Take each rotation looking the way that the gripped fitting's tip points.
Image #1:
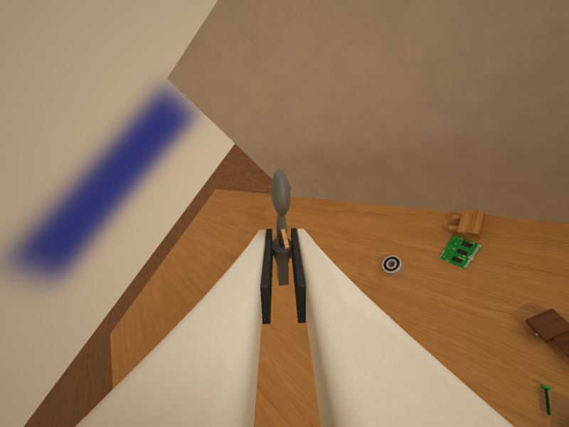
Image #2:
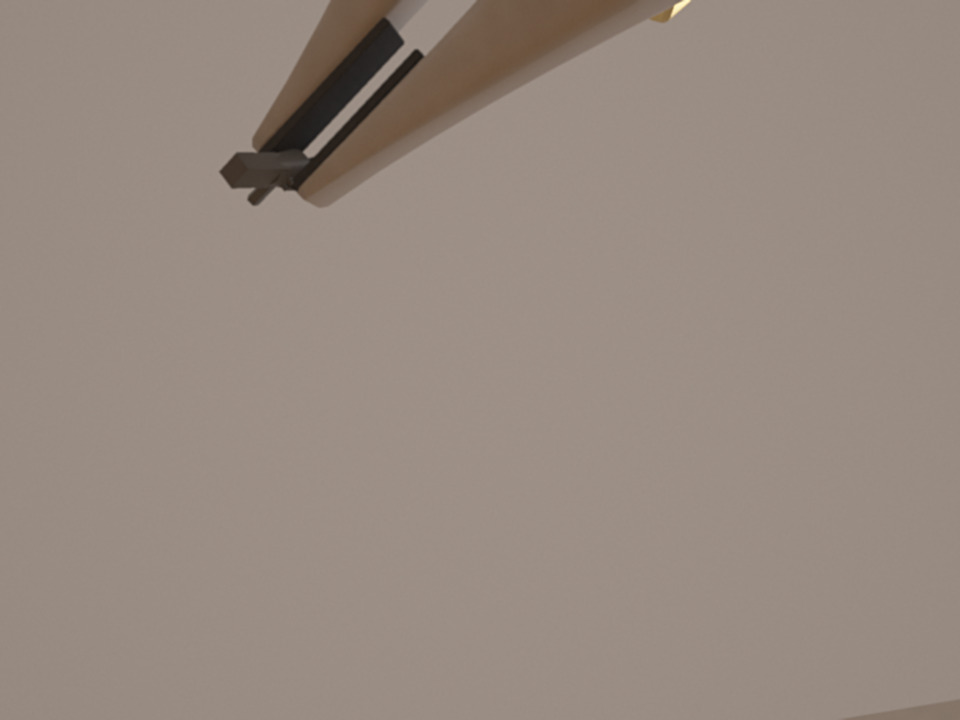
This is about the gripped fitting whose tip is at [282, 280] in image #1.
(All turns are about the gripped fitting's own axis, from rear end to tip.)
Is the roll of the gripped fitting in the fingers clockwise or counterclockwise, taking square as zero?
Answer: Counterclockwise
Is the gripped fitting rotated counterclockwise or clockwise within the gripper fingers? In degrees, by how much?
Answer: Counterclockwise, 7 deg
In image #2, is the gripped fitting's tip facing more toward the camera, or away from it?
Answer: Toward
